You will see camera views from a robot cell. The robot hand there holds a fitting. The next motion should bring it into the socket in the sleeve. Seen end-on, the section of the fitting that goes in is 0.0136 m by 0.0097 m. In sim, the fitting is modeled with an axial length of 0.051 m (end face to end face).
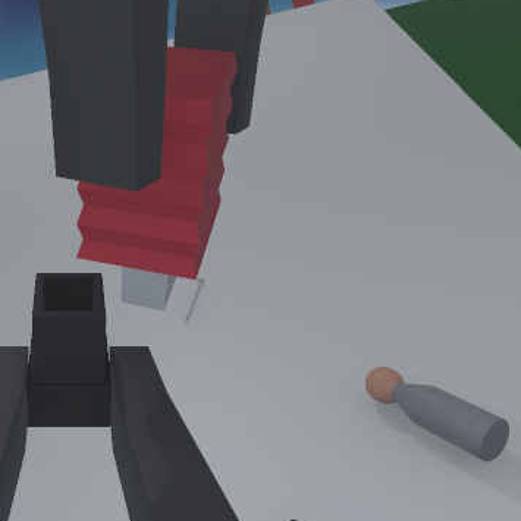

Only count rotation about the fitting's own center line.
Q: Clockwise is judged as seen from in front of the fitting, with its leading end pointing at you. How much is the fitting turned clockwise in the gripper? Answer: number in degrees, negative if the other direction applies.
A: 14
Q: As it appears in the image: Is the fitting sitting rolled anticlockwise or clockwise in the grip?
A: anticlockwise
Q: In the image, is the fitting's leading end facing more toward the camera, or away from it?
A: away
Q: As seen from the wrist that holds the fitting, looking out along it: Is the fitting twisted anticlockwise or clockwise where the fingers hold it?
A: anticlockwise
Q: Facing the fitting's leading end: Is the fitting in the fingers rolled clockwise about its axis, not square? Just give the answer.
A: yes
